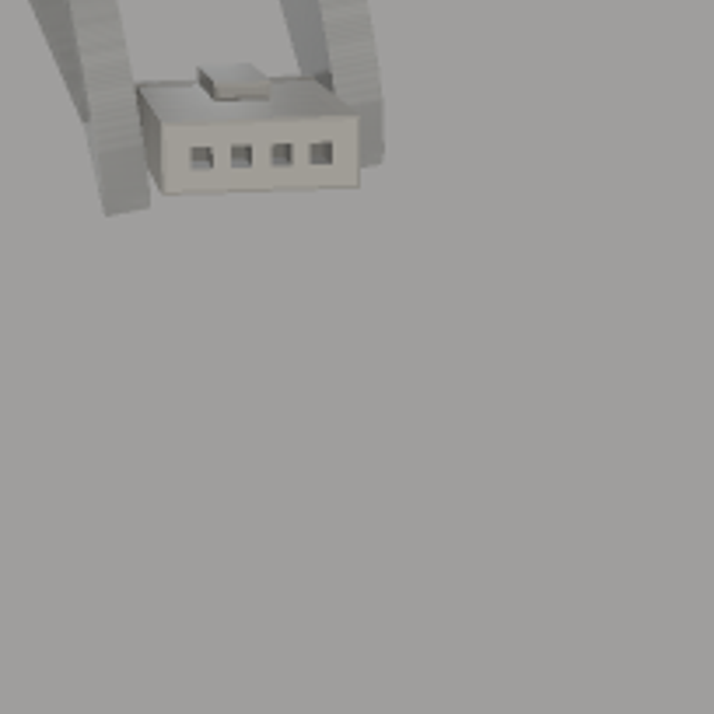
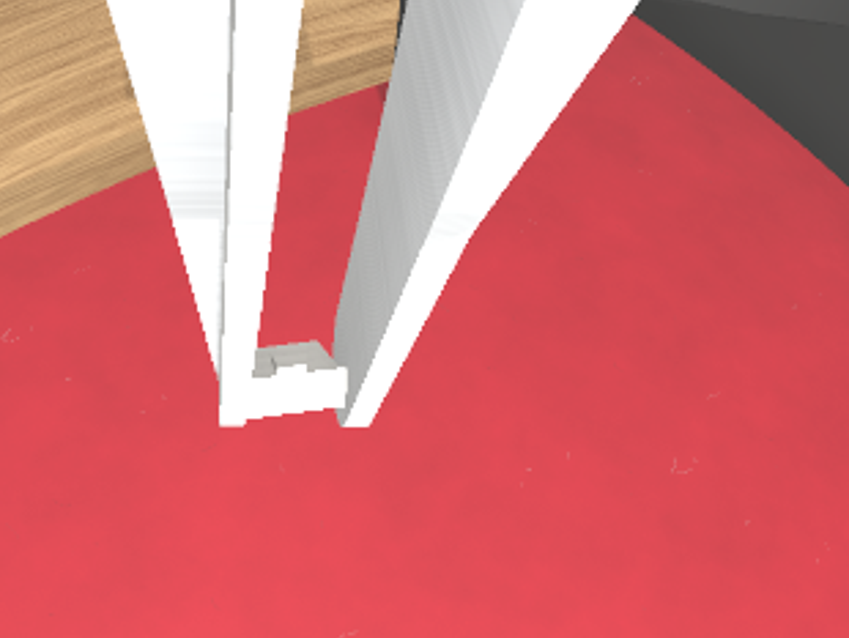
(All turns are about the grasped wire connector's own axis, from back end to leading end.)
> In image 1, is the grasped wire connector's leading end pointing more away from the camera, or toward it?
Toward
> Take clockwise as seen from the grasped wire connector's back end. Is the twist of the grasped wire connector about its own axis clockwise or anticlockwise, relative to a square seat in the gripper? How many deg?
9° anticlockwise
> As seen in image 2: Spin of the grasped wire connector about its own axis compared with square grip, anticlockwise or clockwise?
Anticlockwise
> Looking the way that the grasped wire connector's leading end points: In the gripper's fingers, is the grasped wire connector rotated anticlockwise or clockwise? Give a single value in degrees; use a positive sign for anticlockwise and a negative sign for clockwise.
+9
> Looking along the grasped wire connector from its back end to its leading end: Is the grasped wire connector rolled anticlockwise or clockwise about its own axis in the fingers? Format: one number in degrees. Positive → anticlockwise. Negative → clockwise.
+9
